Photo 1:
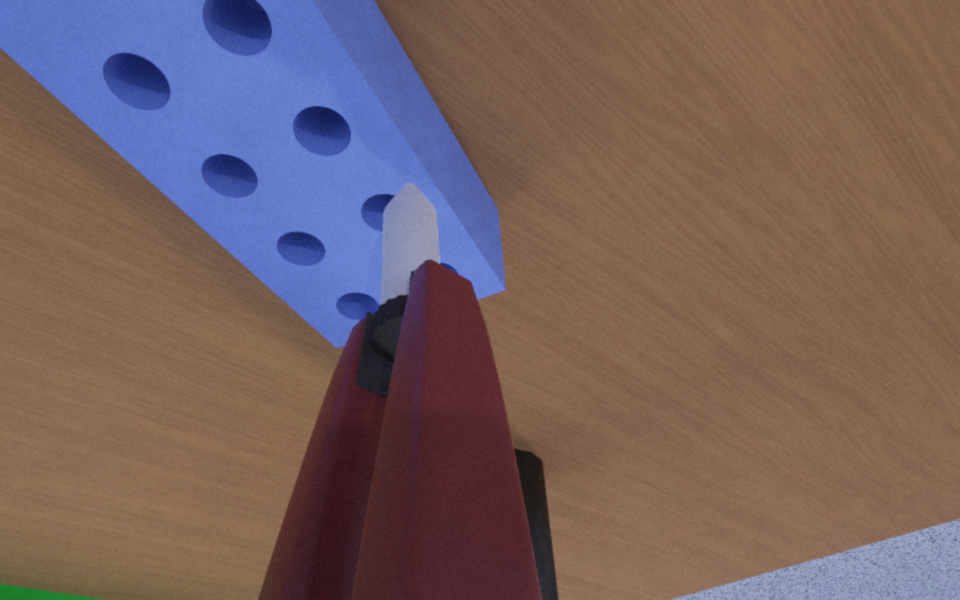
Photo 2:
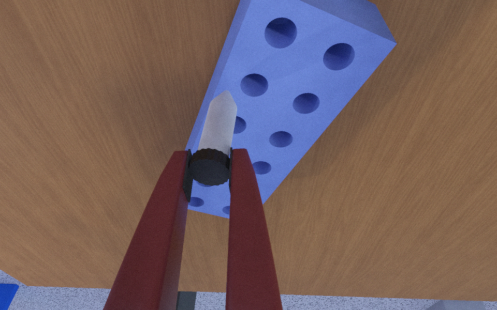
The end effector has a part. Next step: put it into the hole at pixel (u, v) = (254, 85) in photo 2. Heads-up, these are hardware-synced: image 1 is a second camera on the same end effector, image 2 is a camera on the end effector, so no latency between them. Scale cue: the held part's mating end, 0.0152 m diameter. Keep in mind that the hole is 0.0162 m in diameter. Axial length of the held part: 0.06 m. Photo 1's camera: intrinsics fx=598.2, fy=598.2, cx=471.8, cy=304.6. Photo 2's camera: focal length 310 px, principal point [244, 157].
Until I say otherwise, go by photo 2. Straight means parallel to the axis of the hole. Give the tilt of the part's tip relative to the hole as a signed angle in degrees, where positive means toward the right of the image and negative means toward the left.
+3°
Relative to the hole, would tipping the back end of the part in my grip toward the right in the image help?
Yes
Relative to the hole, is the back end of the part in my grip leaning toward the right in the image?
No
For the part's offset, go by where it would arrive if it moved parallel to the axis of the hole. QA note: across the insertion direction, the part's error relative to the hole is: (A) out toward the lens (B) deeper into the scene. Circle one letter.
B
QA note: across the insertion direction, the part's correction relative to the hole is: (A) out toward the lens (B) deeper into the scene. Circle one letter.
A
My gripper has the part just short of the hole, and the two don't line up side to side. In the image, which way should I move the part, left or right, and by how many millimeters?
Right, 16 mm
